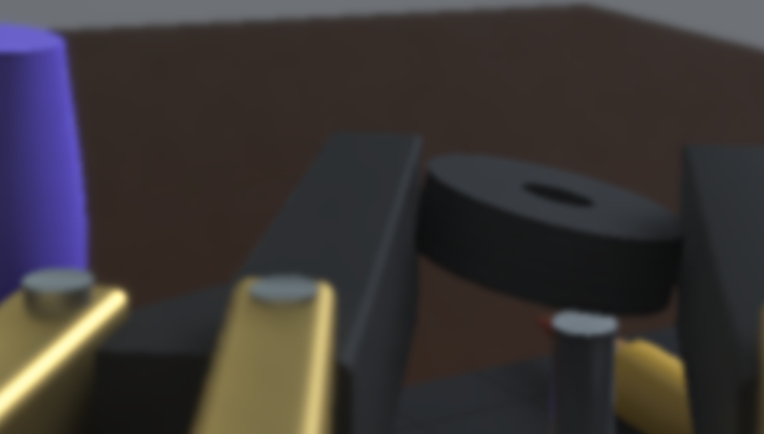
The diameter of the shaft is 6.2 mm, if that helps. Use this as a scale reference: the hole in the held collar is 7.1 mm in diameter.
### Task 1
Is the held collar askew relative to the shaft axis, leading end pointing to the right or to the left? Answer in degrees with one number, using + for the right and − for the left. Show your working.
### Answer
Leading end at [539, 270]
10 mm back along its center line: [565, 166]
If it were straight, that would be at [542, 165]
The difference has a component of 22.3 px to the right
At about 10.77 px/mm, that's 22.3 / 10.77 = 2.1 mm
Its tail end leans asin(2.1 / 10) = 12° that way, so its leading end points to the left
Final answer: -12
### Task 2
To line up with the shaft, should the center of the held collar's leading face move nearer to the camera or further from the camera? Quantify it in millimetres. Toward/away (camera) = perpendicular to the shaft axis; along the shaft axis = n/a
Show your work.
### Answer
Leading end at [539, 270], shaft at [584, 322]
Gap along the axis ≈ 7.3 mm
Pushed straight on, it lands at [537, 345]
Its miss has a component of 25.3 px nearer to the camera
Scale that way ≈ 3.87 px/mm
Offset = 25.3 / 3.87 = 6.5 mm
Final answer: 6.5 mm further
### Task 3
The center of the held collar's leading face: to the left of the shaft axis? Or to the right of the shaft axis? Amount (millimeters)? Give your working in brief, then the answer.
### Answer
Leading end at [539, 270], shaft at [584, 322]
Gap along the axis ≈ 7.3 mm
Pushed straight on, it lands at [537, 345]
Its miss has a component of 46.4 px to the left
Scale that way ≈ 10.51 px/mm
Offset = 46.4 / 10.51 = 4.4 mm
Final answer: 4.4 mm left
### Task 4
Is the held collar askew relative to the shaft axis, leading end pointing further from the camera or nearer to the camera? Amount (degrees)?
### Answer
5° nearer
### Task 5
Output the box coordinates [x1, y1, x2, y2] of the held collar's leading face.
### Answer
[409, 226, 669, 318]
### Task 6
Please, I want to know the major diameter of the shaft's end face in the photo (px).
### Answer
64
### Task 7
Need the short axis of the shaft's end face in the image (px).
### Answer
23
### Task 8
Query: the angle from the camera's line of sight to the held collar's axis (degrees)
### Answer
76
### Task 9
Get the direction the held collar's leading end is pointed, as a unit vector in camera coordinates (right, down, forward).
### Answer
[-0.23, 0.97, 0.01]
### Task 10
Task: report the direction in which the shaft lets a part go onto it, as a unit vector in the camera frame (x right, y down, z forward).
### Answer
[-0.03, 1.00, 0.09]
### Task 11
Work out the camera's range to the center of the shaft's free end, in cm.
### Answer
18.3 cm
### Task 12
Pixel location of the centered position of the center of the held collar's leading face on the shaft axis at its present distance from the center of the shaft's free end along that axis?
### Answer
[587, 249]
